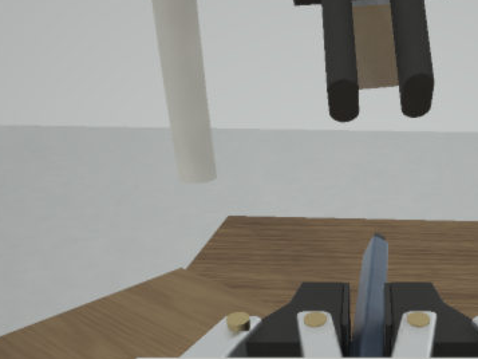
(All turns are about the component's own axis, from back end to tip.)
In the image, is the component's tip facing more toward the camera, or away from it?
Away
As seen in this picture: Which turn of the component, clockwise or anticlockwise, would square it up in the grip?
Anticlockwise
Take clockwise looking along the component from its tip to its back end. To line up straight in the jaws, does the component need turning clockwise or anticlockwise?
Clockwise
